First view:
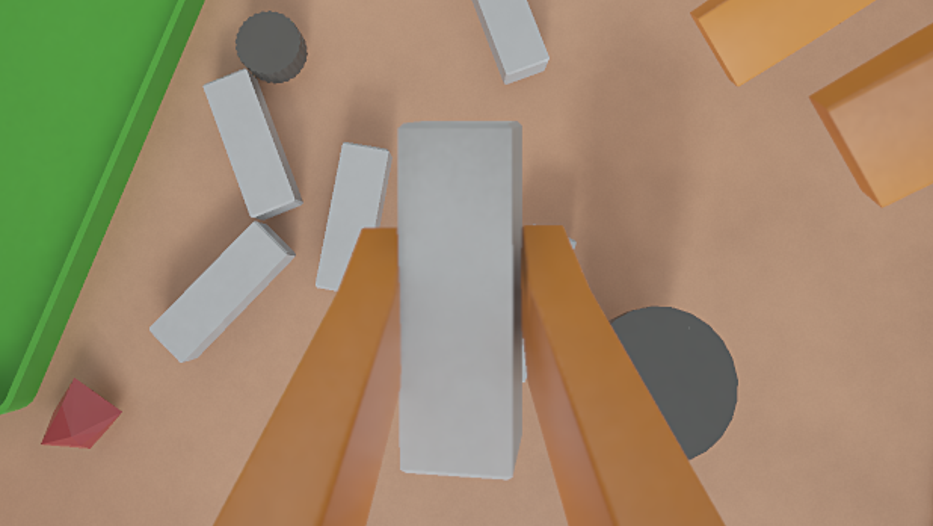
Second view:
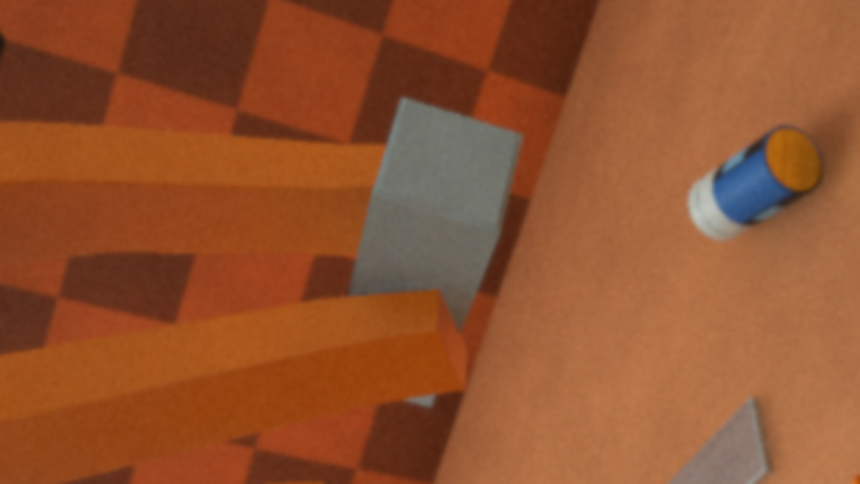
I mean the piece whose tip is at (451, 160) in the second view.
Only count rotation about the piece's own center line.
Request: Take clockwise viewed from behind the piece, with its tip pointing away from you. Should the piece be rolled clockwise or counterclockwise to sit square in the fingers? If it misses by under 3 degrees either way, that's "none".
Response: clockwise

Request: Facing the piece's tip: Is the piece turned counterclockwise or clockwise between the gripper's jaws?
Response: clockwise
